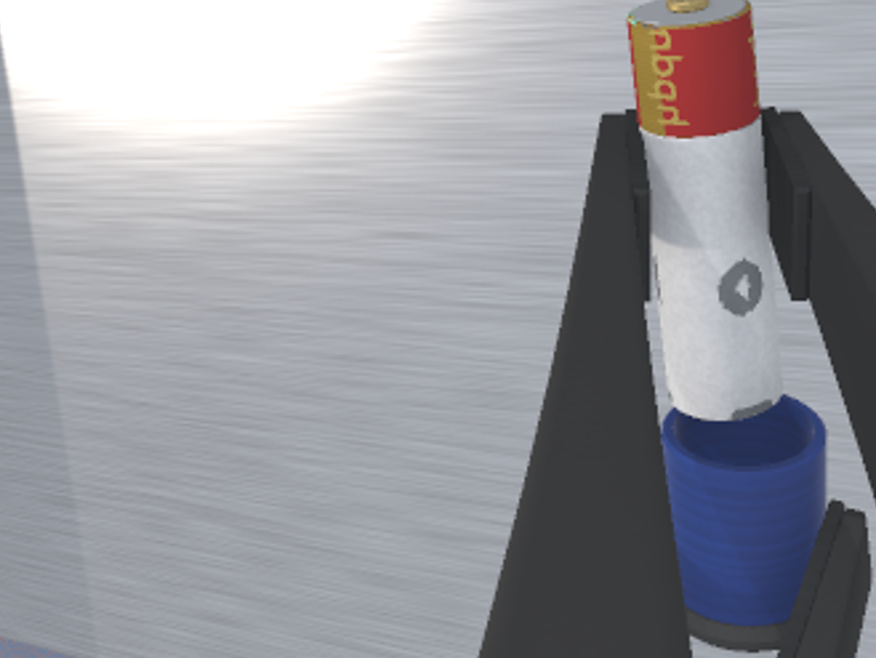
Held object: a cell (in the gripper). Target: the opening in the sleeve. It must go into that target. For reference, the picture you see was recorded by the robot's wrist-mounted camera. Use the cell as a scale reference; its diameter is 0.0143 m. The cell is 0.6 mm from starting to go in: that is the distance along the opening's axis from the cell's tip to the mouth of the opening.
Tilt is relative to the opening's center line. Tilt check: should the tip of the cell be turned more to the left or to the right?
left

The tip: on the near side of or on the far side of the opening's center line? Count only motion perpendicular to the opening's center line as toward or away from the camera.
Far side

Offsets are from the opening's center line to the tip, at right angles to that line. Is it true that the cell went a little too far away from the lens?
Yes

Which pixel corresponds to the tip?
[725, 392]

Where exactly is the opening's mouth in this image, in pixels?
[743, 427]

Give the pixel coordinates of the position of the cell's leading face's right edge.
[783, 389]

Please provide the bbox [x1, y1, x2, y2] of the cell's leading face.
[668, 363, 782, 423]

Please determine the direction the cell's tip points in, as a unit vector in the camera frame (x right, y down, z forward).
[0.13, 0.95, 0.29]

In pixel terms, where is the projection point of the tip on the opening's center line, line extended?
[742, 422]

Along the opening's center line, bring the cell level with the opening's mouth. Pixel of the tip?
[725, 396]
